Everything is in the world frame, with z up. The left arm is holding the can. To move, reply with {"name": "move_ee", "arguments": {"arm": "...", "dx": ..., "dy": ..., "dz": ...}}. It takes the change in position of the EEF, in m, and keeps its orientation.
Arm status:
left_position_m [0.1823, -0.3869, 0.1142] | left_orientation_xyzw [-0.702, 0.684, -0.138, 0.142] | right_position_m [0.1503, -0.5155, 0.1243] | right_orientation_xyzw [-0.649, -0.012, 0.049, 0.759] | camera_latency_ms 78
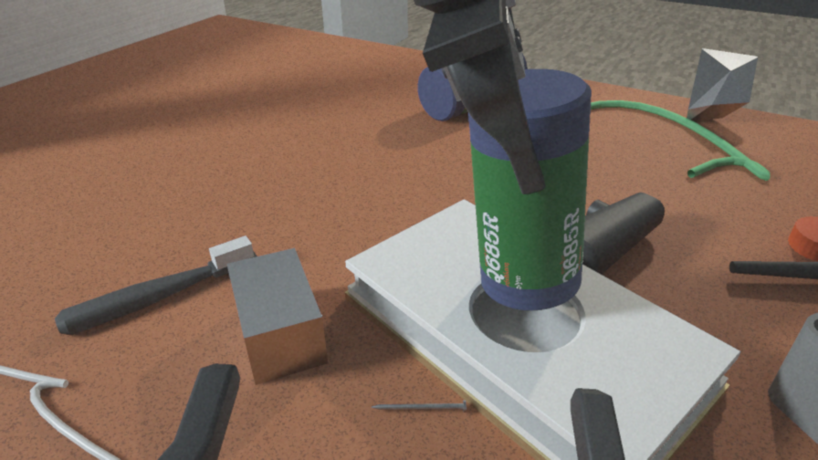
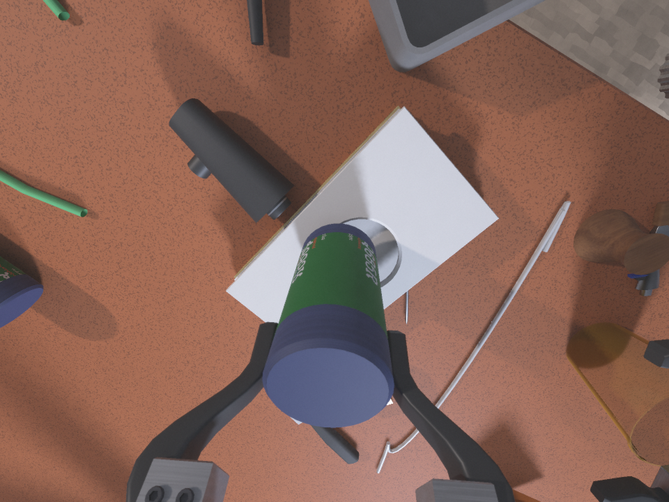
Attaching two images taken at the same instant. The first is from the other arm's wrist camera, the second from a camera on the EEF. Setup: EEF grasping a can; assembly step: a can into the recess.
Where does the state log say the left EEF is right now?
[0.1823, -0.3869, 0.1142]
